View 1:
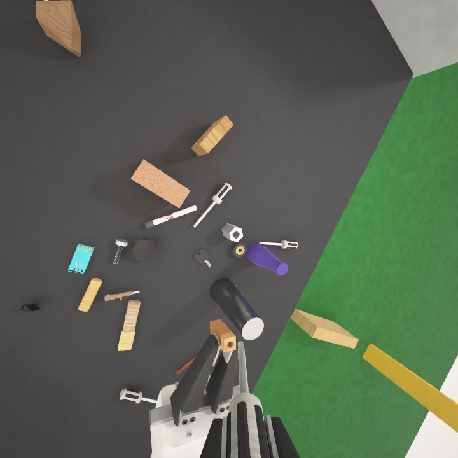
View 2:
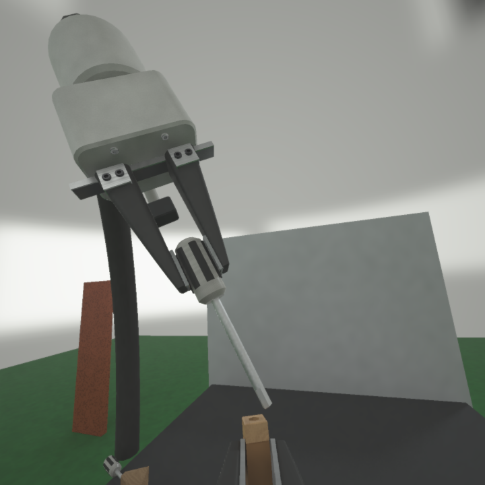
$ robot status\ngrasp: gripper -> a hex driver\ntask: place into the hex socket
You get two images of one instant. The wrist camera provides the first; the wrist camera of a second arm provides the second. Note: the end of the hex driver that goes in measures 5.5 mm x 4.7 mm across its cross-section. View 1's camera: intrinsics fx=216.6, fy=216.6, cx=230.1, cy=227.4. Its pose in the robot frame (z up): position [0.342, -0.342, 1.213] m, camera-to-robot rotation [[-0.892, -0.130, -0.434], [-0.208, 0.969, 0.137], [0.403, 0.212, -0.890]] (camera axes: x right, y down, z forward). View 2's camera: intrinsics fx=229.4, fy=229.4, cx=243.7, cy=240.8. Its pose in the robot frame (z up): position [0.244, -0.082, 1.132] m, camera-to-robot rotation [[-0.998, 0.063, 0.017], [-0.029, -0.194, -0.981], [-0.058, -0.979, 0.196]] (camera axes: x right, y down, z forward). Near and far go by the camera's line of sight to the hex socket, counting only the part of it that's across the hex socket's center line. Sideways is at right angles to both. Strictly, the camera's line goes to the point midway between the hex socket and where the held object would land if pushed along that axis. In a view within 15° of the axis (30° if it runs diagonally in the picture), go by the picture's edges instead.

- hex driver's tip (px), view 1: (240, 343)
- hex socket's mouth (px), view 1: (230, 344)
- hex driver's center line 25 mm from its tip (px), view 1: (242, 362)
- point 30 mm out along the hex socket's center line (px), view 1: (246, 364)
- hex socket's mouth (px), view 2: (254, 418)
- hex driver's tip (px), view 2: (268, 406)
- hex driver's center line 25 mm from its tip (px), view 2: (245, 360)
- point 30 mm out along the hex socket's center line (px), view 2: (249, 354)
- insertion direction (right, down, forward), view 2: [0.08, 0.92, -0.38]
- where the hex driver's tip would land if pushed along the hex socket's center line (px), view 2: (268, 416)
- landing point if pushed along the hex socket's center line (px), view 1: (238, 341)
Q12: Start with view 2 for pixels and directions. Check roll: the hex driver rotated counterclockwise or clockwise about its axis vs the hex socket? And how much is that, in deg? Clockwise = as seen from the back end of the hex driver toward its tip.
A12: Can't tell exactly from this view: somewhere between 2° counterclockwise and 39° counterclockwise. A closer look or another angle would help.
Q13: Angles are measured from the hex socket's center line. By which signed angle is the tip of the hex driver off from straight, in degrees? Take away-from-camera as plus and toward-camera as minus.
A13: +4°
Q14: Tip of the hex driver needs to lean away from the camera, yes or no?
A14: No
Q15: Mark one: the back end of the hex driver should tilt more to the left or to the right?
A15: right
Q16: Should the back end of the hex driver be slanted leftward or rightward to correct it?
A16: It should be slanted rightward.
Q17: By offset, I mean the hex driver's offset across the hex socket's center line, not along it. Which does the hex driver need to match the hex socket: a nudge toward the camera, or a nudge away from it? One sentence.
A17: It needs a nudge toward the camera.
